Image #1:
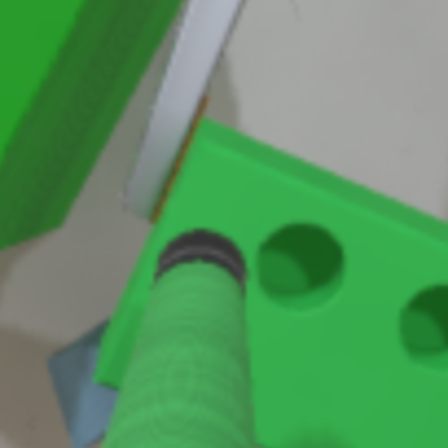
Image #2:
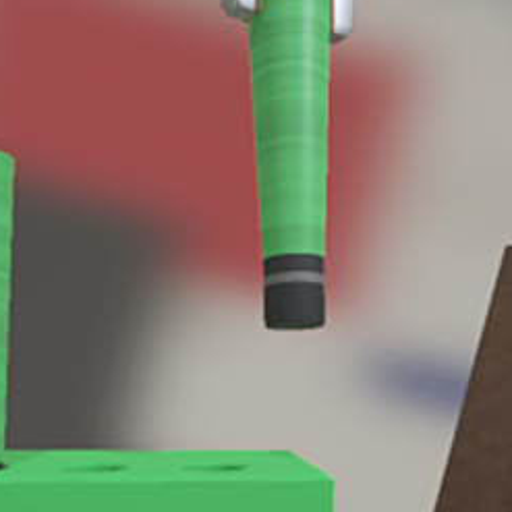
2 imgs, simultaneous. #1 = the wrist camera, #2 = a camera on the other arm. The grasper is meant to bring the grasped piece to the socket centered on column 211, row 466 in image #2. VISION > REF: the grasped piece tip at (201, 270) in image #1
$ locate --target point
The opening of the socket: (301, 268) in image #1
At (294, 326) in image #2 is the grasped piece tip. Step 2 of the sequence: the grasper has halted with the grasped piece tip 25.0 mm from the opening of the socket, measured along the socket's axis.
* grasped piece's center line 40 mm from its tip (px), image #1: (185, 413)
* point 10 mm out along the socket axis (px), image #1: (305, 288)
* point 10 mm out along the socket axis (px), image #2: (211, 410)
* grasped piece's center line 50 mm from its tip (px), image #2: (288, 53)
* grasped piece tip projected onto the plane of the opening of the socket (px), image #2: (293, 466)
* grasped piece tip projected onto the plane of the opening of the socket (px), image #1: (202, 224)

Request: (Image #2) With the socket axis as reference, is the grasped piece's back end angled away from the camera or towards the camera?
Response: away

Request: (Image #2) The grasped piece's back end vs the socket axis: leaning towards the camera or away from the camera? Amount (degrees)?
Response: away, 6 degrees

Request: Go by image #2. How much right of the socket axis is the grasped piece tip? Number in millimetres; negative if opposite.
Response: 15

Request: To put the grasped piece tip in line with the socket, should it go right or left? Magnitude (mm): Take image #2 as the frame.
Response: left, 15 mm

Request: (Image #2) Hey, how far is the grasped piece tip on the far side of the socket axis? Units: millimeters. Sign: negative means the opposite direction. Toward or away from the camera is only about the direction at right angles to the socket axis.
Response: 2

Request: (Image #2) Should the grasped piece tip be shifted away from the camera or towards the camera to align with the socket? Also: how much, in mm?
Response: towards, 2 mm

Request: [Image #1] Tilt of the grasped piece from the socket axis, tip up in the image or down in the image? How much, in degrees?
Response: up, 6 degrees

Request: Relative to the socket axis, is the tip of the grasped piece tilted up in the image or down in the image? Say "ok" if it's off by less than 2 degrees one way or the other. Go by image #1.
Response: up
